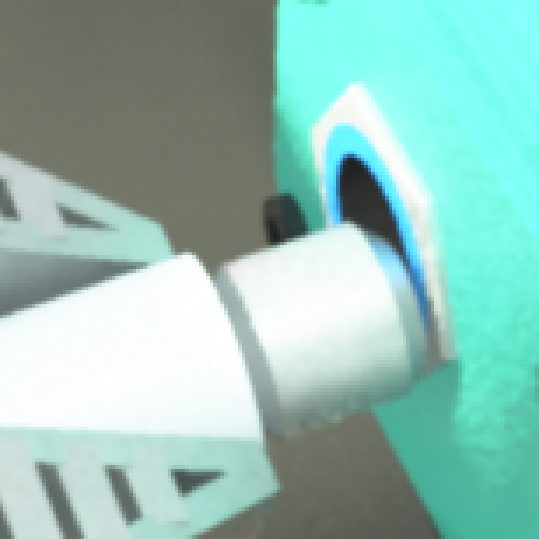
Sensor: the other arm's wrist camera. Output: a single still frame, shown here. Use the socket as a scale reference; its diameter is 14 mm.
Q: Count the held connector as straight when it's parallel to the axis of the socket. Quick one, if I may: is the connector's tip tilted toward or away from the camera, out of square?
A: Toward
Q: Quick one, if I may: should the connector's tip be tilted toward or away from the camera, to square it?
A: Away
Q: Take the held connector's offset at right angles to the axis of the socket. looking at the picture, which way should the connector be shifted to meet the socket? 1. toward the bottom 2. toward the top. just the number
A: 2
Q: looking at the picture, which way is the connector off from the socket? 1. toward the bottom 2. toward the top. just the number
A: 1
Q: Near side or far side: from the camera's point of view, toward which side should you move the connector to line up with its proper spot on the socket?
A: Far side
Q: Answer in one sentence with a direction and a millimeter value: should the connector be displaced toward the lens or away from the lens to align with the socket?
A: It should be displaced 3.8 mm away from the lens.
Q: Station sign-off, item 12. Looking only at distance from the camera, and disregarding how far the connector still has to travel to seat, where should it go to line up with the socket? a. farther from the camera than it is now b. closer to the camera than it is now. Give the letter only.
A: a
